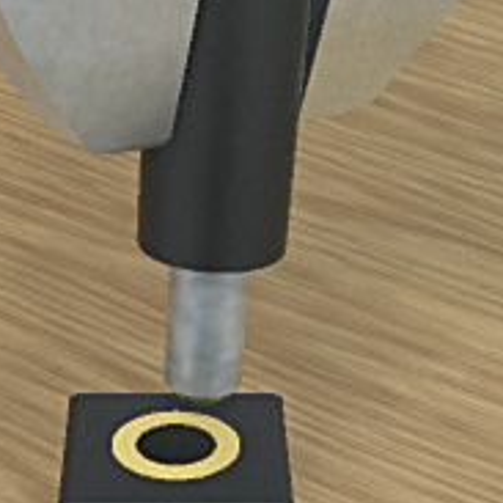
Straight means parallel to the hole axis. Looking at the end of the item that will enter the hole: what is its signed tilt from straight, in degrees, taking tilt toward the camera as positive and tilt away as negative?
2°
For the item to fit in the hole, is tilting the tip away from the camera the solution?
Yes
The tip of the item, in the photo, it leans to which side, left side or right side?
left
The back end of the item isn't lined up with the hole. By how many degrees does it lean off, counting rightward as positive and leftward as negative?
+3°
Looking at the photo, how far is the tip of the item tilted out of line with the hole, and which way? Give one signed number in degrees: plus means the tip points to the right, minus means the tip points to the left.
-3°
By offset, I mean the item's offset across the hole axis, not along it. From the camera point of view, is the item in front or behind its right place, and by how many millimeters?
Behind, 3 mm
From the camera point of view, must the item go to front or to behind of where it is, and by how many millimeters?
To front, 3 mm
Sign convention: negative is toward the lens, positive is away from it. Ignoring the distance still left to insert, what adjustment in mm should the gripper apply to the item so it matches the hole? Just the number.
-3
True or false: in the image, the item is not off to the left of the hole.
True
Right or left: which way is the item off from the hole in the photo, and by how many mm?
Right, 2 mm
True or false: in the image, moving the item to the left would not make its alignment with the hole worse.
True
